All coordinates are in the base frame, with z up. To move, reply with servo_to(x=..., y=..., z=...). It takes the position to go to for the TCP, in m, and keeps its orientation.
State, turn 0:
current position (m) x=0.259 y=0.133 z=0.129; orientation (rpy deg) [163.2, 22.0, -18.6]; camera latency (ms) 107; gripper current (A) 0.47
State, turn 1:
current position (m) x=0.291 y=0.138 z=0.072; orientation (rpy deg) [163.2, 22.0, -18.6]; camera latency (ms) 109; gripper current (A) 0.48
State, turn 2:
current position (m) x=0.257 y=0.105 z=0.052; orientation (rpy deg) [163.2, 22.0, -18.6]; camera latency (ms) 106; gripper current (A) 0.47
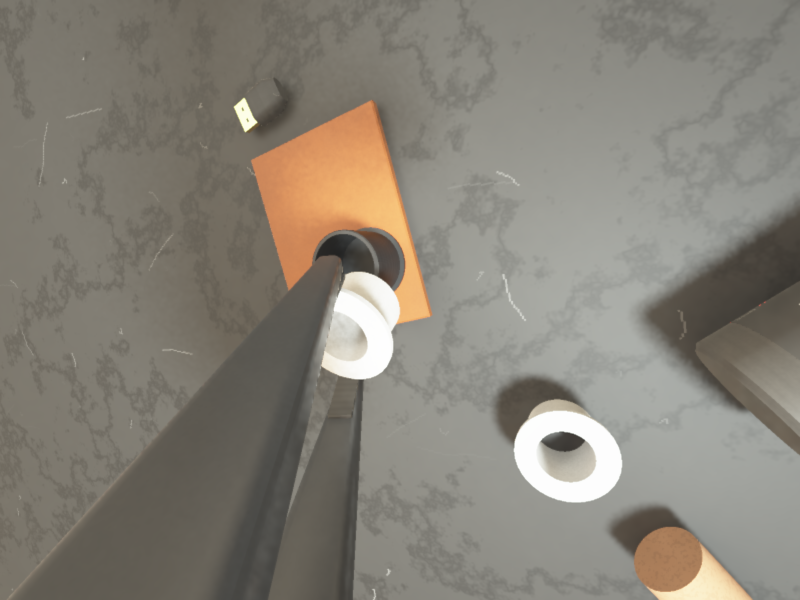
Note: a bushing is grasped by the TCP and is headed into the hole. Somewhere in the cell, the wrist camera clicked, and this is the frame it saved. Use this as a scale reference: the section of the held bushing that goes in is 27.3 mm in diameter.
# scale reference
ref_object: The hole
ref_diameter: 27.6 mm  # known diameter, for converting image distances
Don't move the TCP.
servo_to(x=0.257, y=0.105, z=0.052)
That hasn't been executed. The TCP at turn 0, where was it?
x=0.259 y=0.133 z=0.129
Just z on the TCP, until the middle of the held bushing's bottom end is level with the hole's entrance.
servo_to(x=0.257, y=0.105, z=0.046)
